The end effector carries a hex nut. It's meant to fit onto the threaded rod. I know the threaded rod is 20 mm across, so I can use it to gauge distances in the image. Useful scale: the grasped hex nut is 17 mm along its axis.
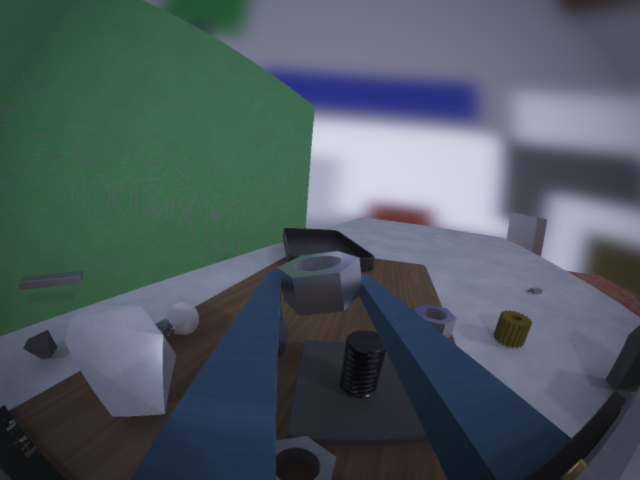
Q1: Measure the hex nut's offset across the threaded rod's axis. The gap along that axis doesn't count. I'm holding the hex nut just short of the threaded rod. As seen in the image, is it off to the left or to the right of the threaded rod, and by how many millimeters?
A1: To the left, 23.0 mm

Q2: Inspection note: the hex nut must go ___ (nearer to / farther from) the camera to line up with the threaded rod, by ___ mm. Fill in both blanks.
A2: Nearer to, 6.1 mm

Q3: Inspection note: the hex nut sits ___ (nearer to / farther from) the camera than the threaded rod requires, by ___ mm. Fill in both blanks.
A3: Farther from, 6.1 mm

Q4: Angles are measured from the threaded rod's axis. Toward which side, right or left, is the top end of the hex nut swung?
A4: left

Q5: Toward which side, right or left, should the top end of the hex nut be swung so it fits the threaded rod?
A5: right

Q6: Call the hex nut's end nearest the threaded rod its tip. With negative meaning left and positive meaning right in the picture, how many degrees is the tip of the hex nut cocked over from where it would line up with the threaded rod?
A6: 11.8°

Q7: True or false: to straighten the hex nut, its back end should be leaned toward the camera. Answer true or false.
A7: false

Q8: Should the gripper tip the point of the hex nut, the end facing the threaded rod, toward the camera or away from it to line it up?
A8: Toward the camera
